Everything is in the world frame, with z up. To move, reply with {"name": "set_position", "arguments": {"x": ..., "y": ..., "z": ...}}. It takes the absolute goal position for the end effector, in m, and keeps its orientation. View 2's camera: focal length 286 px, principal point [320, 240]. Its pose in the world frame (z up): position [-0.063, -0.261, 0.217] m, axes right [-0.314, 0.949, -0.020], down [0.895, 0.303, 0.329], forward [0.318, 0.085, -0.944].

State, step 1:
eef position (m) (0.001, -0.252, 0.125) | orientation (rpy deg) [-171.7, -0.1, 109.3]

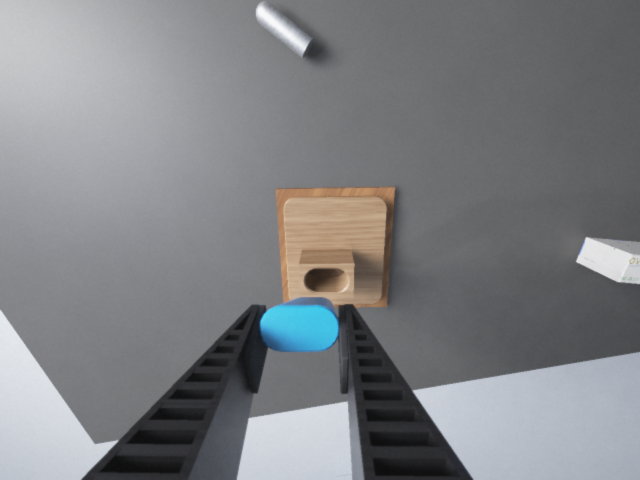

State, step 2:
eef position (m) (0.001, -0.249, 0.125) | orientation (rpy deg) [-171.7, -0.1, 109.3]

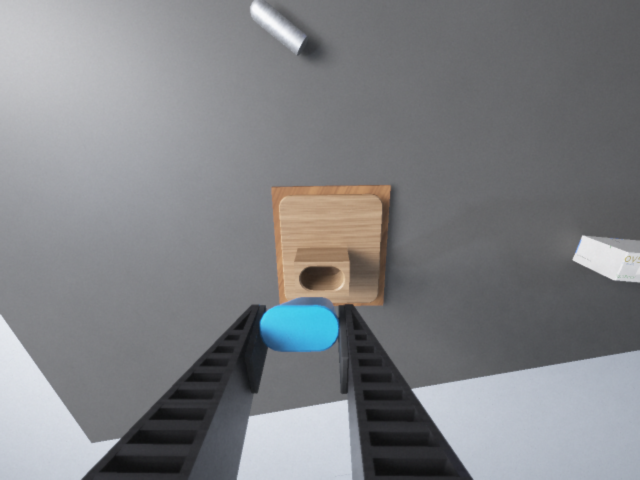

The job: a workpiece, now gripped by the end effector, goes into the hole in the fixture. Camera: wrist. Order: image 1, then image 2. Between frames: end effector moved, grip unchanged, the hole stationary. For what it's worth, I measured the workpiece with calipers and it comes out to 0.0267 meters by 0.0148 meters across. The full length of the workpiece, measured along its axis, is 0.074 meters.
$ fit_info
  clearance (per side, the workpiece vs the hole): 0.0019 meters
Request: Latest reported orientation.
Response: [-171.7, -0.1, 109.3]
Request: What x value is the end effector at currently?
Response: 0.001
